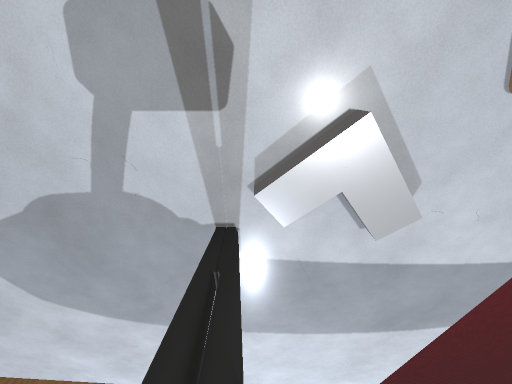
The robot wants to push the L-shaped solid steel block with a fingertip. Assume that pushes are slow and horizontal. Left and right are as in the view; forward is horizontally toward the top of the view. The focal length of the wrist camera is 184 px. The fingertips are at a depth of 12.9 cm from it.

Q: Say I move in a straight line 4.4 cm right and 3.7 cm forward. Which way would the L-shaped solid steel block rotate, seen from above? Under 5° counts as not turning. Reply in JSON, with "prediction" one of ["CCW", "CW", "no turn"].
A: {"prediction": "CW"}
